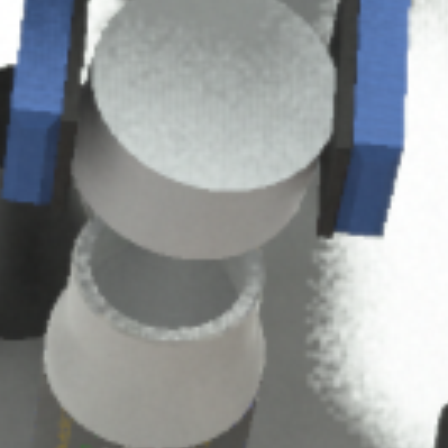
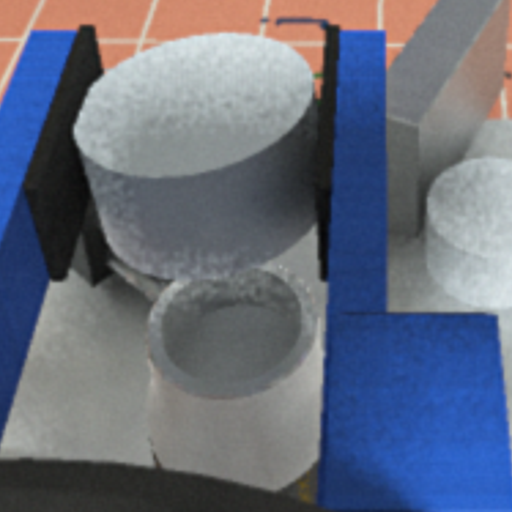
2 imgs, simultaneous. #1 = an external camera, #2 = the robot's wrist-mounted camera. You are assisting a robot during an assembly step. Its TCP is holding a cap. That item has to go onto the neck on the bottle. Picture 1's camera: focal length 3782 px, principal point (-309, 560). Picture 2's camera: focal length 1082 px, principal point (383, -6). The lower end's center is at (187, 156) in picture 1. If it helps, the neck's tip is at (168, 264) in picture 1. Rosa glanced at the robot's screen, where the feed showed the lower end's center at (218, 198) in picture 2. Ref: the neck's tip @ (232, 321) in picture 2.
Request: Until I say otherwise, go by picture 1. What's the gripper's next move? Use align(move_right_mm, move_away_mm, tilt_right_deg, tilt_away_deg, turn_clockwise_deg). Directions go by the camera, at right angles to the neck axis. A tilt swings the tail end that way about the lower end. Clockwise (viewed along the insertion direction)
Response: align(-0.1, 1.1, -6, 5, 0)

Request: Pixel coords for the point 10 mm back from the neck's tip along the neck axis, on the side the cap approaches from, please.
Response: (176, 221)

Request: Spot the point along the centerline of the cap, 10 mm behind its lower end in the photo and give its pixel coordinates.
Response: (203, 115)

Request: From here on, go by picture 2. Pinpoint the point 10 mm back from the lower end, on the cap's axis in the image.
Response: (205, 143)

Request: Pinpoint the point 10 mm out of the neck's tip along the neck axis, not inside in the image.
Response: (226, 279)

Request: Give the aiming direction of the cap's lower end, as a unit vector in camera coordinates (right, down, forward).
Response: [0.10, 0.86, 0.50]

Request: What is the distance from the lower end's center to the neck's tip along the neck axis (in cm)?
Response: 2.61

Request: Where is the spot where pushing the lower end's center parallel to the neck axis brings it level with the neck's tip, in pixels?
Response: (233, 316)

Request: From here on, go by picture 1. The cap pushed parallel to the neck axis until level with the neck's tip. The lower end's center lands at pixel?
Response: (168, 271)

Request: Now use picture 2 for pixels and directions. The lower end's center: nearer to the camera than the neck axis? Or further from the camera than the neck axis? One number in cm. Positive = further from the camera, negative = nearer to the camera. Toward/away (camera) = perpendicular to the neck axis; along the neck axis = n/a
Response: 0.11

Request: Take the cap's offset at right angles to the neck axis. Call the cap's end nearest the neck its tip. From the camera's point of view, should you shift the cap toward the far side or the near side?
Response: The near side
